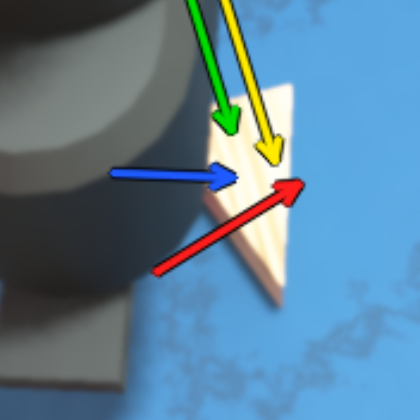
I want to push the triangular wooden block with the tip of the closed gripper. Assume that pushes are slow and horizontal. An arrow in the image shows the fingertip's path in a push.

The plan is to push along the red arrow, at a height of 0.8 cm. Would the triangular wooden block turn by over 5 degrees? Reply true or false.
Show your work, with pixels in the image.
The push goes from (156, 271) to (298, 184).
In the image, it goes mostly right.
The center of mass is at (245, 174).
The push's line passes below the center of mass.
Pushing right, below the center of mass, turns it counterclockwise.
Answer: true
